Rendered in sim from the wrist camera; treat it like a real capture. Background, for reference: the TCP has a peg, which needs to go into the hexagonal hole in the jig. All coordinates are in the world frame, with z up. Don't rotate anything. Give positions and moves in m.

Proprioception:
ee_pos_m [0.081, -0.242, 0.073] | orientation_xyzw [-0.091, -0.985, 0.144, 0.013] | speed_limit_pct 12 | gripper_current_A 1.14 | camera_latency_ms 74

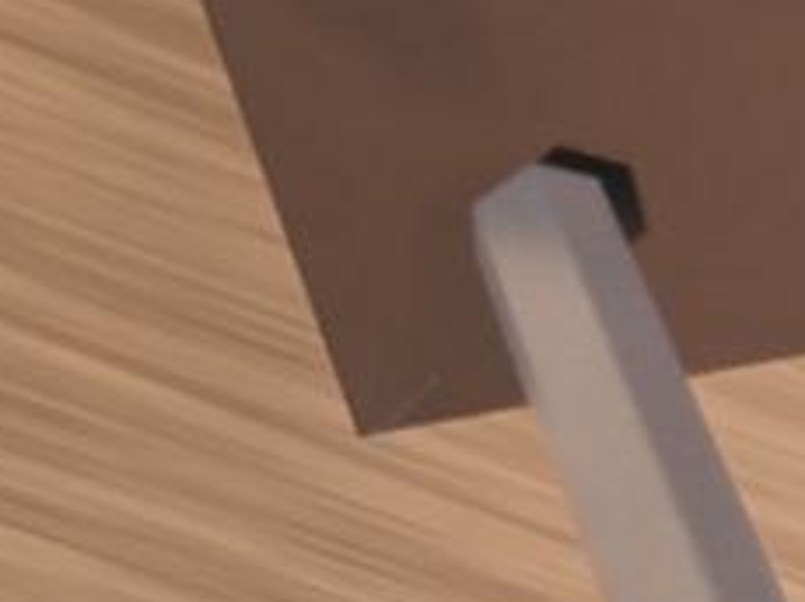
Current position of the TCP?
[0.081, -0.242, 0.073]

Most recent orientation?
[-0.091, -0.985, 0.144, 0.013]

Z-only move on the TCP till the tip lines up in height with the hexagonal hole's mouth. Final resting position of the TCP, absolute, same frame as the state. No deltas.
[0.081, -0.242, 0.067]

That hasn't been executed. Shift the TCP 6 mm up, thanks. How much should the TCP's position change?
[0.000, 0.000, 0.006]
